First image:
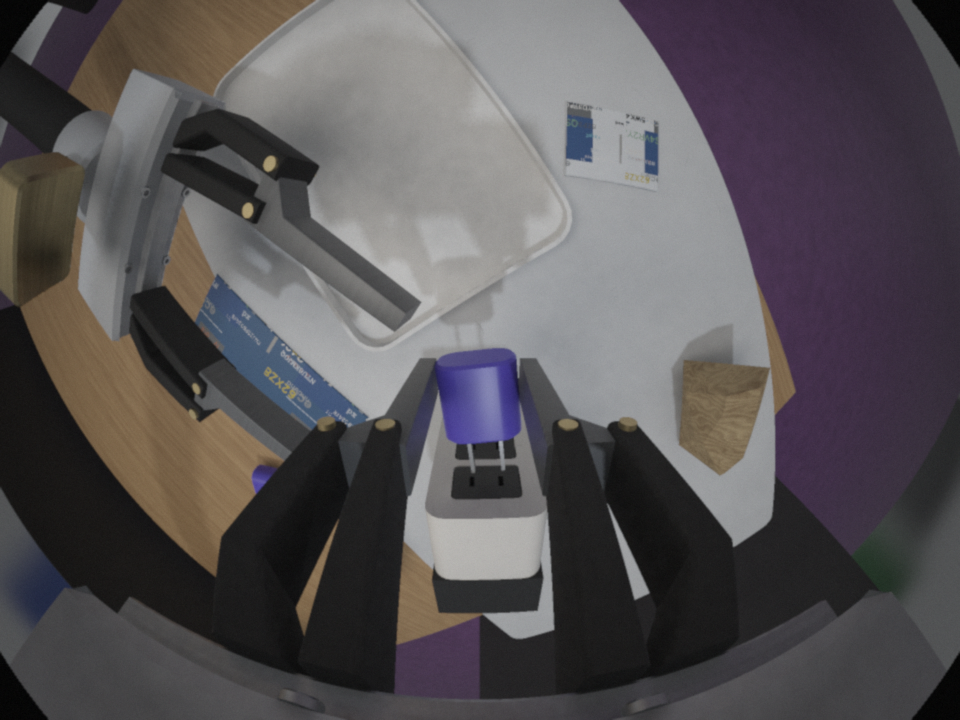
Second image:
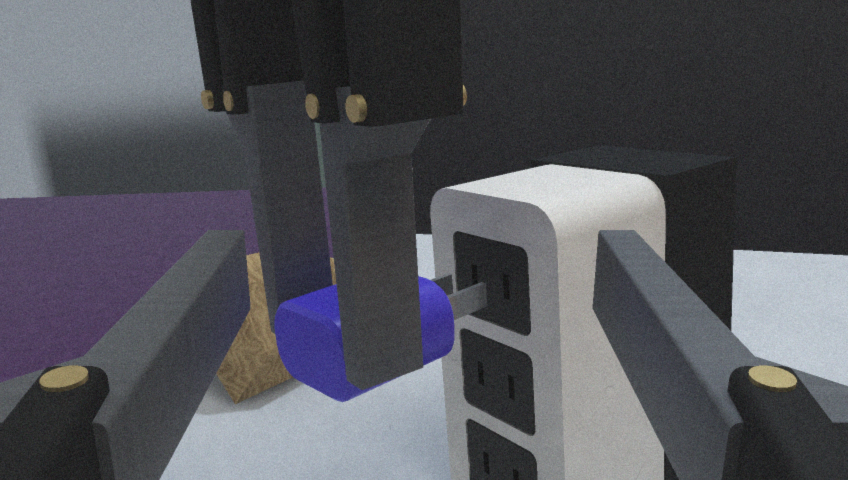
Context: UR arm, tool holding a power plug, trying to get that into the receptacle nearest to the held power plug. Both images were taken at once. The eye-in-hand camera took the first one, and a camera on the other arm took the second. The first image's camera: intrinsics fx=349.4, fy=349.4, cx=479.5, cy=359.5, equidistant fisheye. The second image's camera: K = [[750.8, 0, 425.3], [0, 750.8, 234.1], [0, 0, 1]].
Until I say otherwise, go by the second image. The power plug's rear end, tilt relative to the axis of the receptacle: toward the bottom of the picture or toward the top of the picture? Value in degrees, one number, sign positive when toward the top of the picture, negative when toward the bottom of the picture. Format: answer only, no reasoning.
-3

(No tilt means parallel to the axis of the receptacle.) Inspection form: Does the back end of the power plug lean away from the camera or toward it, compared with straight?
The back end leans 4° toward the camera.

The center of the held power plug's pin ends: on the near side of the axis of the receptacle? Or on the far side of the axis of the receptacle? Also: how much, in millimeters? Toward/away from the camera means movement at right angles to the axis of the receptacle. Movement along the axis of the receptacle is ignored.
Far side, 1.0 mm

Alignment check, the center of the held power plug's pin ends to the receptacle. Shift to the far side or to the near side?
Near side
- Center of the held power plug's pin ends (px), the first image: (488, 468)
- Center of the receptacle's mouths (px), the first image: (486, 481)
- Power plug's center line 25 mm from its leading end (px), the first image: (482, 417)
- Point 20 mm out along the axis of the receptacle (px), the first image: (485, 443)
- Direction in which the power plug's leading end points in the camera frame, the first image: [0.11, 0.94, 0.31]
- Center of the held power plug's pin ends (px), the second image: (468, 288)
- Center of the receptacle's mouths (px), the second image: (490, 281)
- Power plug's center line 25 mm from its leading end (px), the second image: (395, 317)
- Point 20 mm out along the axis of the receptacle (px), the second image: (431, 301)
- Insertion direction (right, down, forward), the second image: [0.80, -0.21, 0.56]
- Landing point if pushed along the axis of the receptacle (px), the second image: (487, 282)
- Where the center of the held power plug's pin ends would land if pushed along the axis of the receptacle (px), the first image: (488, 480)

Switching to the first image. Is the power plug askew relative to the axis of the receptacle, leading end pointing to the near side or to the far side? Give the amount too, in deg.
Near side, 1°
